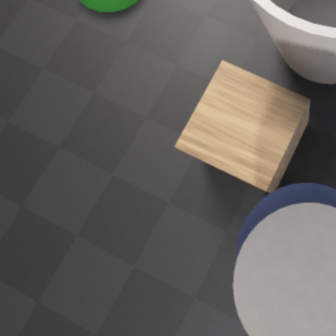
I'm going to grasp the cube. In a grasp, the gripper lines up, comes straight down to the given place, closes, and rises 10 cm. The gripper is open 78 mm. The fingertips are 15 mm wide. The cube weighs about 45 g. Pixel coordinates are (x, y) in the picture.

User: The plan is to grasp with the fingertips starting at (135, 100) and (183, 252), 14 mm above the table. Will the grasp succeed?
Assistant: No
